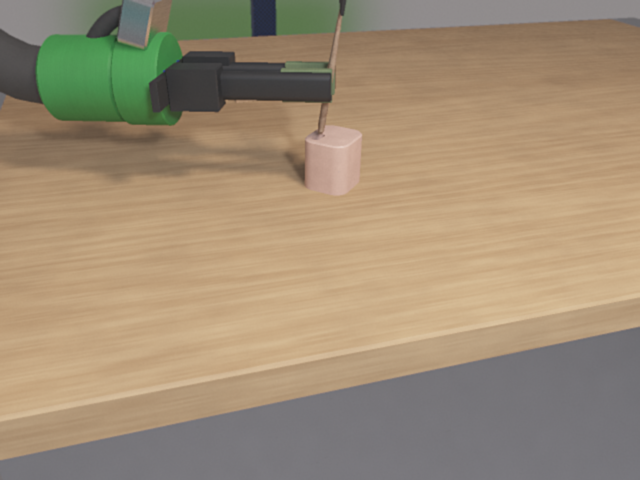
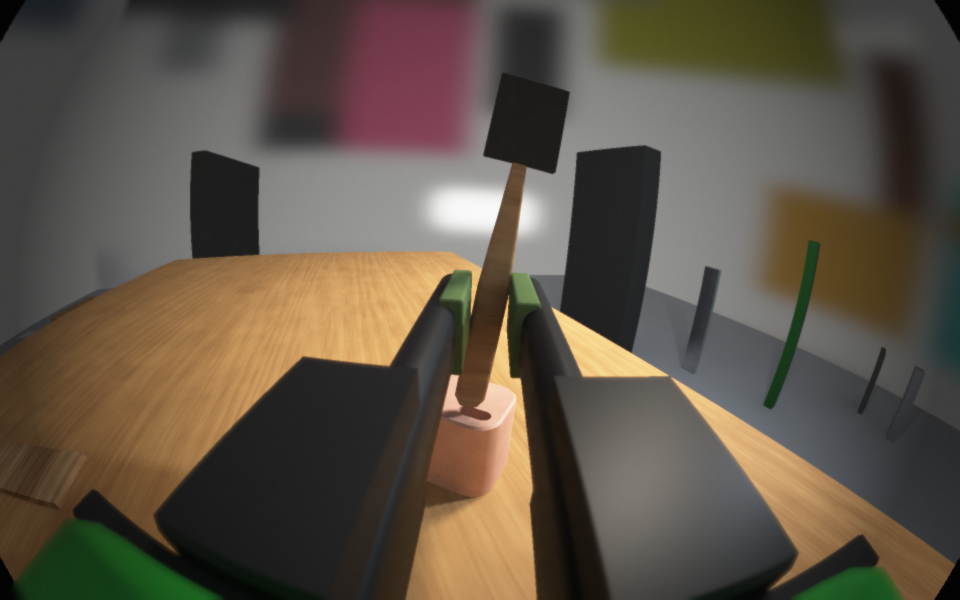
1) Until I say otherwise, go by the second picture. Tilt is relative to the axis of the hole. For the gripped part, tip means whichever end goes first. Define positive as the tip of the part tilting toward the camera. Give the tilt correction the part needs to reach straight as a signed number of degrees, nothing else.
-8
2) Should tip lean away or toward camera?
away
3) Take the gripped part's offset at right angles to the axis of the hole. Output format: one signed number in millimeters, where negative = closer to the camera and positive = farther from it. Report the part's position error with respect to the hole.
1
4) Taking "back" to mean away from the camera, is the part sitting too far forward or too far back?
too far back
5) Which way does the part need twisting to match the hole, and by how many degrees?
Clockwise, 28°
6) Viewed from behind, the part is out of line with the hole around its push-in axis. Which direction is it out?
Counterclockwise
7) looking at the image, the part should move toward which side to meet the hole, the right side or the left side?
the right side
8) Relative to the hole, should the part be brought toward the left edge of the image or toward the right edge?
It should be brought toward the right edge.
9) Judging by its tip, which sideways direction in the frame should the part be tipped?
Right
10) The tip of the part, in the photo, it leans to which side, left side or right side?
left
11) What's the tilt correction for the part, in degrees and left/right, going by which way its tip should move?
8° right
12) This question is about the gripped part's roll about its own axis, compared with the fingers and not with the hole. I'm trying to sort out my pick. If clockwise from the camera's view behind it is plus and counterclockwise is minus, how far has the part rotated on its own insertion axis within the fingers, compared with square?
-8°
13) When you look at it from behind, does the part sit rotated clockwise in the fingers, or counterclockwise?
counterclockwise
